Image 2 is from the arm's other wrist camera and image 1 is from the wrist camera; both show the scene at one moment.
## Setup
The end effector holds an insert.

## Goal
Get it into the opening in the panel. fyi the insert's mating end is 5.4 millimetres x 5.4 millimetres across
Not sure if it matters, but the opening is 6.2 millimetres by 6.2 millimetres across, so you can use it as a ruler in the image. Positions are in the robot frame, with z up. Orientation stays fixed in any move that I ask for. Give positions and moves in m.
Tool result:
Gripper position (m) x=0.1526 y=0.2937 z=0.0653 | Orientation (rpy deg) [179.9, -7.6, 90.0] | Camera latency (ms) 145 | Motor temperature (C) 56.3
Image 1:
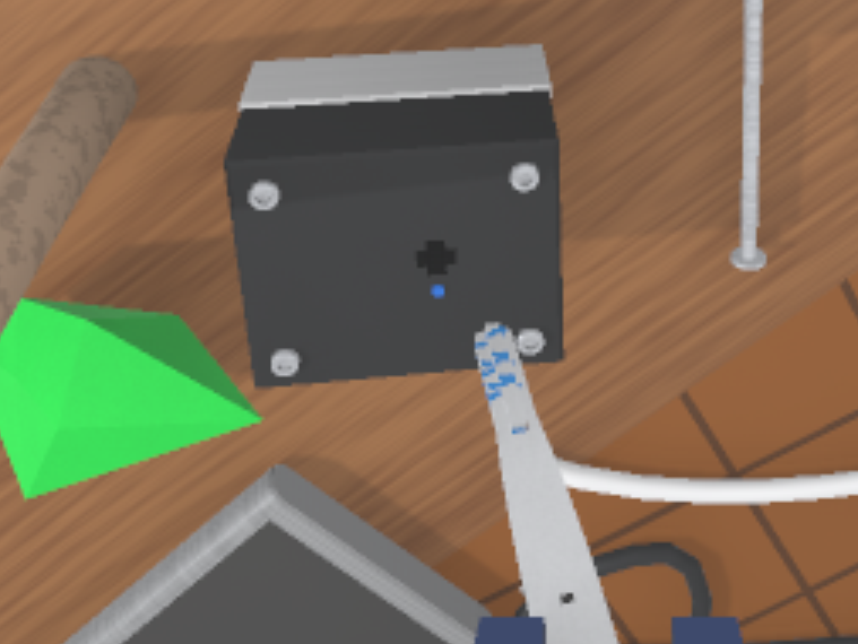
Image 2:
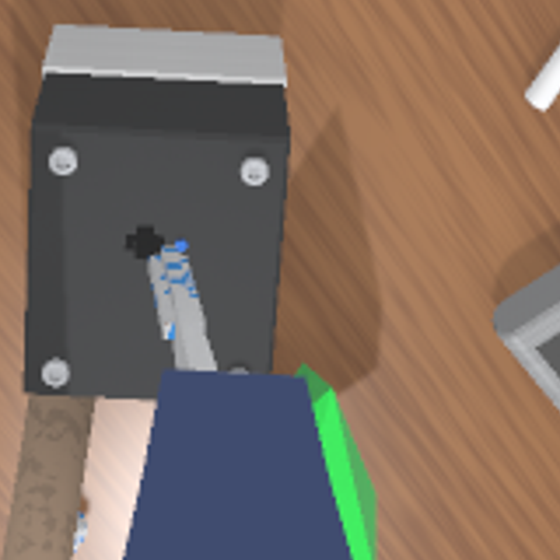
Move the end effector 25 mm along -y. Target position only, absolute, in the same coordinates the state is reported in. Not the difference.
x=0.1526 y=0.2687 z=0.0653

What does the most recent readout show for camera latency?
145 ms
